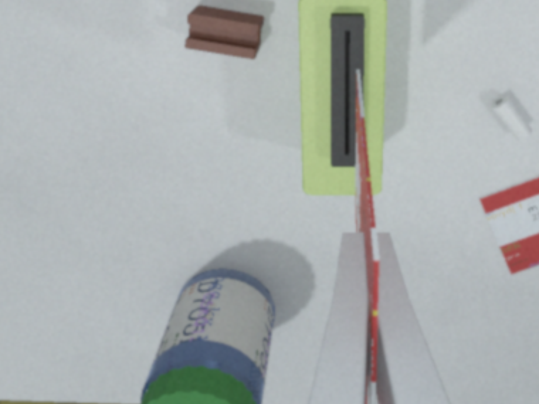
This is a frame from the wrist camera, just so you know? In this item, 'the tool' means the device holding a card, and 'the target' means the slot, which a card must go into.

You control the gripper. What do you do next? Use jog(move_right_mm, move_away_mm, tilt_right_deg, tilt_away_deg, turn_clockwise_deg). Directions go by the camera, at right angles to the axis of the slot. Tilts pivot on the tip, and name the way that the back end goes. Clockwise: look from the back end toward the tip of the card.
jog(-2.7, -0.4, 0, 0, 0)
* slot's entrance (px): (347, 95)
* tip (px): (357, 144)
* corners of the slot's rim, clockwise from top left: (344, 31), (350, 31), (349, 154), (344, 154)
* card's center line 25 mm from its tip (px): (360, 187)
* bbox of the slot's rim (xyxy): [344, 31, 350, 154]
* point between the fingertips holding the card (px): (365, 265)
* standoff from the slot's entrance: 40 mm
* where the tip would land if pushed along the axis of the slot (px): (353, 96)
